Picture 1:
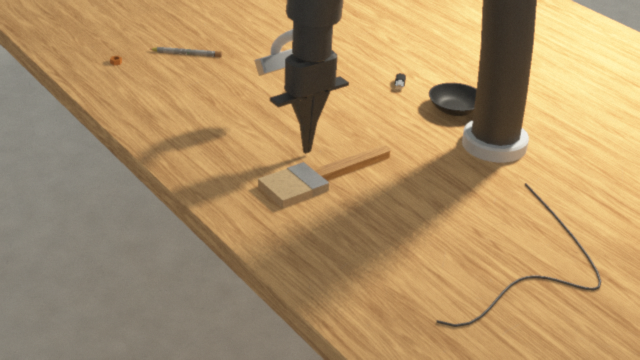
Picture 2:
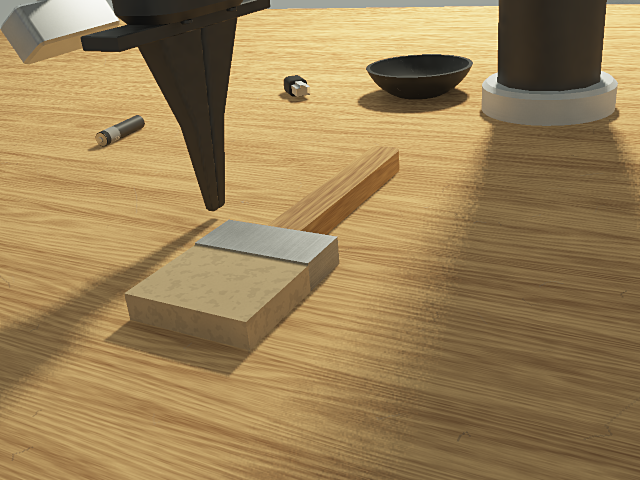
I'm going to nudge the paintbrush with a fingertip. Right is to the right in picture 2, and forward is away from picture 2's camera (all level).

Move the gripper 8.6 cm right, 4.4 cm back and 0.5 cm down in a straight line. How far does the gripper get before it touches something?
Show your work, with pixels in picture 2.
Path of the gripper's tip: [216, 207] to [391, 242]
Height above the table: 0.5 cm to 0.0 cm
After 4.3 cm, a finger hits the paintbrush at [294, 204].
Answer: About 4.3 cm
